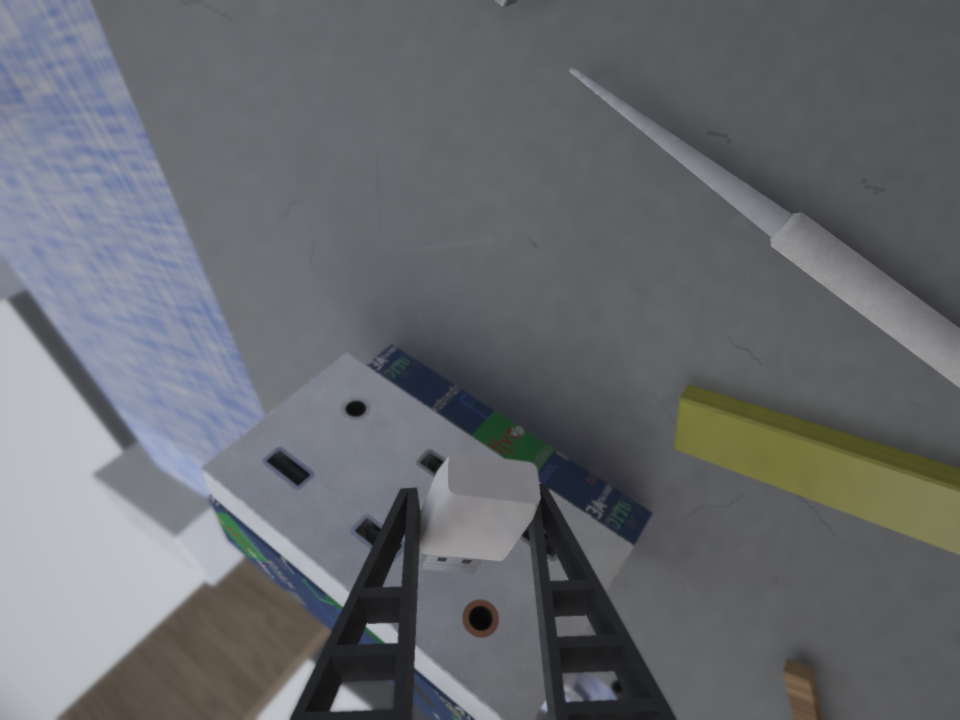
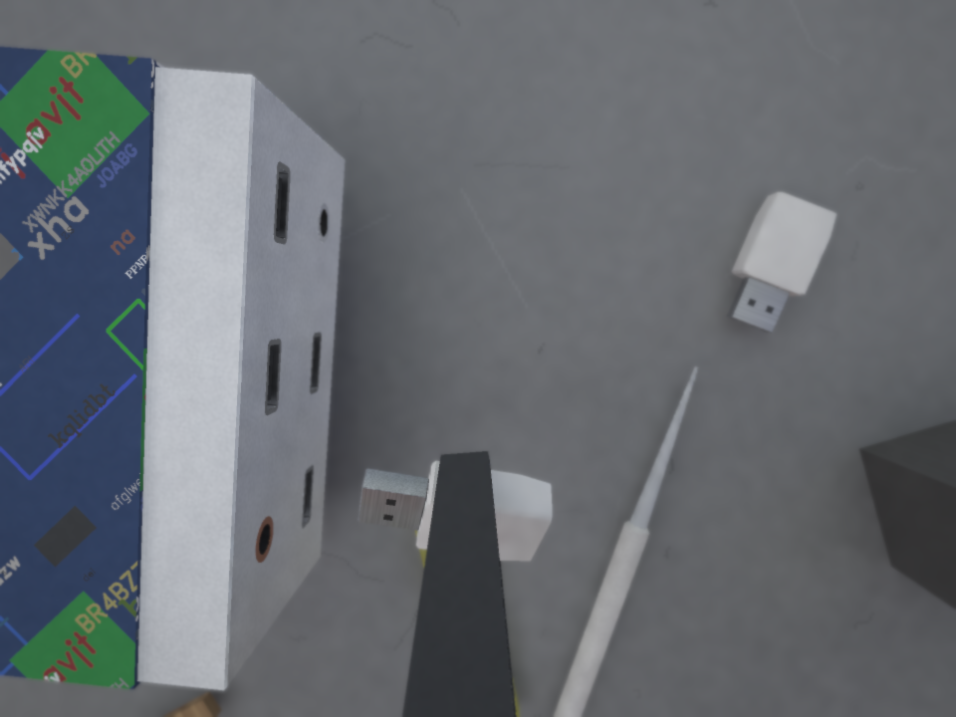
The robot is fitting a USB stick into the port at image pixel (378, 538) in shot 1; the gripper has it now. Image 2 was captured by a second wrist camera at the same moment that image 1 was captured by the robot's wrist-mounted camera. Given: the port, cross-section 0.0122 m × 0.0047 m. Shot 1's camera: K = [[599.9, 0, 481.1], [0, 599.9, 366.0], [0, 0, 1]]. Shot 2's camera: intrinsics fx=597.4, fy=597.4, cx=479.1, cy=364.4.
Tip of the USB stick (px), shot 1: (448, 561)
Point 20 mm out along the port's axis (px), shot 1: (378, 500)
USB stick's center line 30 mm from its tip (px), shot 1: (486, 492)
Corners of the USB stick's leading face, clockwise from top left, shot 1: (421, 549), (474, 554), (474, 574), (420, 569)
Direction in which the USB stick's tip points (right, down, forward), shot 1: [-0.27, 0.66, 0.70]
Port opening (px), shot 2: (273, 376)
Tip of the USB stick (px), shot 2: (361, 495)
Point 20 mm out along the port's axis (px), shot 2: (377, 386)
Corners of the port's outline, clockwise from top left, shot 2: (269, 345), (279, 343), (276, 406), (266, 410)
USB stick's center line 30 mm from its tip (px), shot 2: (514, 519)
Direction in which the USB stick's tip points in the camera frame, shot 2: [-0.98, -0.18, -0.10]
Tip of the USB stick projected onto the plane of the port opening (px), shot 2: (265, 485)
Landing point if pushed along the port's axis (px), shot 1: (441, 592)
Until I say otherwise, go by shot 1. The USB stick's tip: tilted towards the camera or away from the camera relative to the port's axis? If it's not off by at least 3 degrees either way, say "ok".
ok
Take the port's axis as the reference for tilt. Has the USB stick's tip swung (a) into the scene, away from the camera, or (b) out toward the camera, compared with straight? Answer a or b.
b
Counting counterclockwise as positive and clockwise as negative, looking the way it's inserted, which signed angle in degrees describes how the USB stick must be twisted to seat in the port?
-37°
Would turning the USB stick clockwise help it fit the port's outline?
Yes.
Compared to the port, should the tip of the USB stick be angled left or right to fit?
Right.
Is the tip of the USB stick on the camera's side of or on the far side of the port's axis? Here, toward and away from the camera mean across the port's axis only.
Camera's side
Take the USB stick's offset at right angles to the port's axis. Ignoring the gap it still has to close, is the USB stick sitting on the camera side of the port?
Yes
